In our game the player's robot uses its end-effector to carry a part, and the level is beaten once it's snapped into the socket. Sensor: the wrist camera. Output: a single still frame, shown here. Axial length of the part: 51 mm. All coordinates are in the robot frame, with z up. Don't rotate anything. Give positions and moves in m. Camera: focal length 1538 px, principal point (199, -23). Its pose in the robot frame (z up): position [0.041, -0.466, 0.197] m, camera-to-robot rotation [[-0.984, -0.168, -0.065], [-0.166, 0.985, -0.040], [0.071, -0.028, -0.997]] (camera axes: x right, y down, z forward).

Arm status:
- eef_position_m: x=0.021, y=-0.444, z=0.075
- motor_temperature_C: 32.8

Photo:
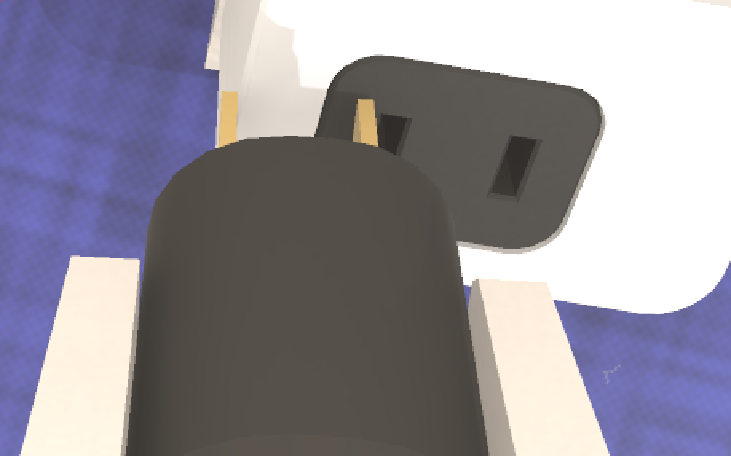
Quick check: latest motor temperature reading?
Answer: 32.8 C
